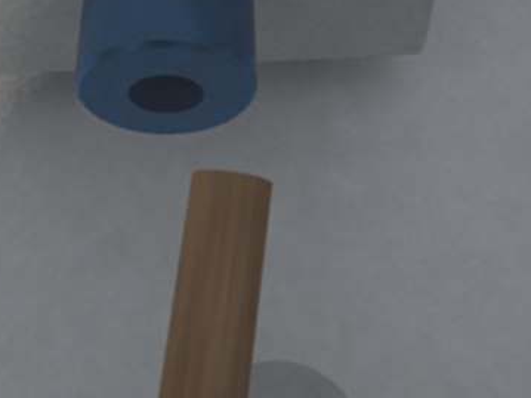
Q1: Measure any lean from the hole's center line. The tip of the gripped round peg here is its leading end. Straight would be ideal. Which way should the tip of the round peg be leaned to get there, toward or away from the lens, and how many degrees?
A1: Away from the lens, 15°

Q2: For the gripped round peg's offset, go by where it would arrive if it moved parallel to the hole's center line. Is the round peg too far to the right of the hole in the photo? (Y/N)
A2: Y

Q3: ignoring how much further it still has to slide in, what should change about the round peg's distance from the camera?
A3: make it farther

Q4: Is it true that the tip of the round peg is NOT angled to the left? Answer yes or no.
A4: yes

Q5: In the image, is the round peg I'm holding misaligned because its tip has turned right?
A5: Yes

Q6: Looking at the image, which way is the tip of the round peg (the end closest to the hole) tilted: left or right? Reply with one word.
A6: right
